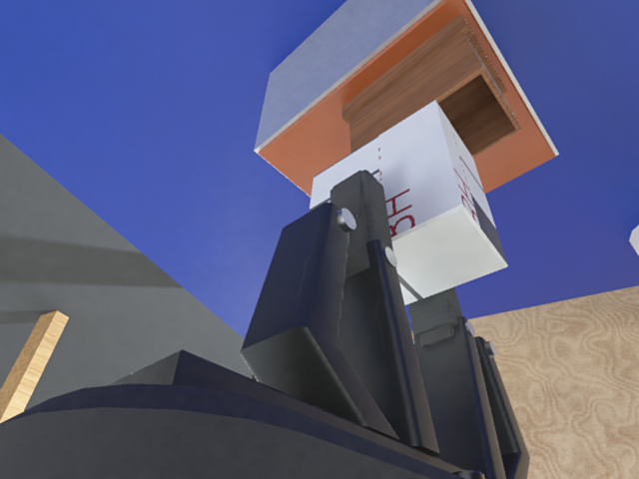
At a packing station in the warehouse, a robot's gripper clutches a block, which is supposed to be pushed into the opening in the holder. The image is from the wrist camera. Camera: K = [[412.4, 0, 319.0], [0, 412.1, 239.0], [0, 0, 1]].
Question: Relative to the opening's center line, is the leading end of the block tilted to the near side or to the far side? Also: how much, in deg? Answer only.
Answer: Far side, 3.2°
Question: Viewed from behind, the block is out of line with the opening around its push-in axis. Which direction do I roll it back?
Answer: Counterclockwise
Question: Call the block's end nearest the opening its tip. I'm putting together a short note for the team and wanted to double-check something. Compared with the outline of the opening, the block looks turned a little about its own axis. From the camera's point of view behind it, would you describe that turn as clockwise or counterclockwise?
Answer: Clockwise
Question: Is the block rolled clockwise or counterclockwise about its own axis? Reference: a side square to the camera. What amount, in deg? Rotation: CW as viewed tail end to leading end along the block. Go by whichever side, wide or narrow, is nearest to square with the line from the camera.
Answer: Counterclockwise, 28.8°
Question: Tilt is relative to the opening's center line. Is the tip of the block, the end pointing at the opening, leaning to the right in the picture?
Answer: Yes
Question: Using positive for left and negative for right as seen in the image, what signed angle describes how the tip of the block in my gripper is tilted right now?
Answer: -2.2°
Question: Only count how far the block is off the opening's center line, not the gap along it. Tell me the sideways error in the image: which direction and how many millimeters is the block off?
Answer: Left, 16 mm
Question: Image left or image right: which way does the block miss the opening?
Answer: Image left
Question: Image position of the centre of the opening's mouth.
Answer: (433, 144)
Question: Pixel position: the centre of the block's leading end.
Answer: (390, 166)
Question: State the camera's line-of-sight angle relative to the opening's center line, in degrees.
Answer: 37.3°
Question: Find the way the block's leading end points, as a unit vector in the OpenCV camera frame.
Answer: [0.07, -0.71, 0.70]
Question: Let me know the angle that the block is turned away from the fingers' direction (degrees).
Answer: 5.1°
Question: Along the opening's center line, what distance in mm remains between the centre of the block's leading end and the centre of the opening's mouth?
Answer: 11 mm
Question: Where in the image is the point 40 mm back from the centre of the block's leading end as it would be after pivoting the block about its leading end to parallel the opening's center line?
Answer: (404, 255)
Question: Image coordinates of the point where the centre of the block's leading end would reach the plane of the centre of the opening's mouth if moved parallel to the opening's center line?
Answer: (387, 146)
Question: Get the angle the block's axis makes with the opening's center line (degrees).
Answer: 3.8°
